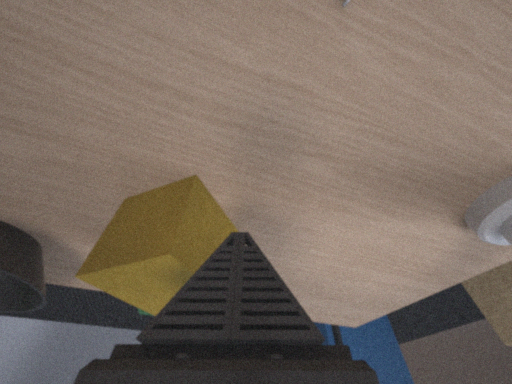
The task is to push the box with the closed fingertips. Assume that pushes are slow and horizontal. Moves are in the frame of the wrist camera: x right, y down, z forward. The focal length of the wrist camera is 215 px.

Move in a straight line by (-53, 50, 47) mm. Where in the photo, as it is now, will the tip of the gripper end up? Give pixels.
(180, 285)

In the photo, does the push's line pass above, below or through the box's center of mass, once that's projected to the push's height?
Below it

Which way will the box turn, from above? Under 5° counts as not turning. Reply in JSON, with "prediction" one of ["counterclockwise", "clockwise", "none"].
{"prediction": "clockwise"}
